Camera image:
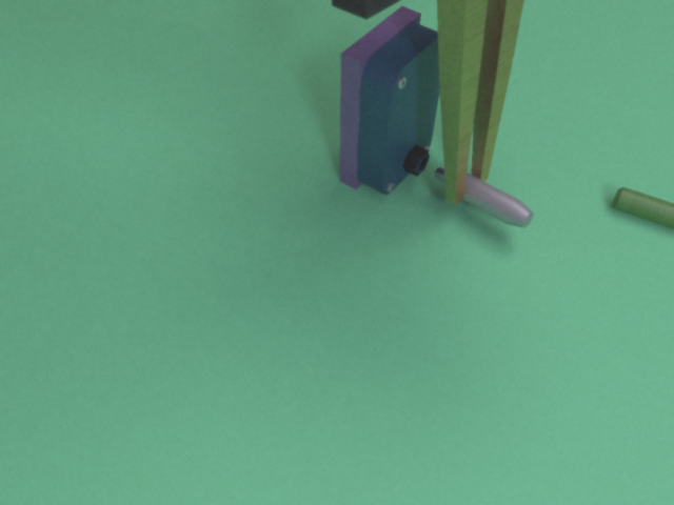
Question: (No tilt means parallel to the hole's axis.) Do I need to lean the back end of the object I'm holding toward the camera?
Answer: No.
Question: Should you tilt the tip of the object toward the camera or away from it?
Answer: toward
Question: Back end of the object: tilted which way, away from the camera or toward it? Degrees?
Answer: Toward the camera, 11°
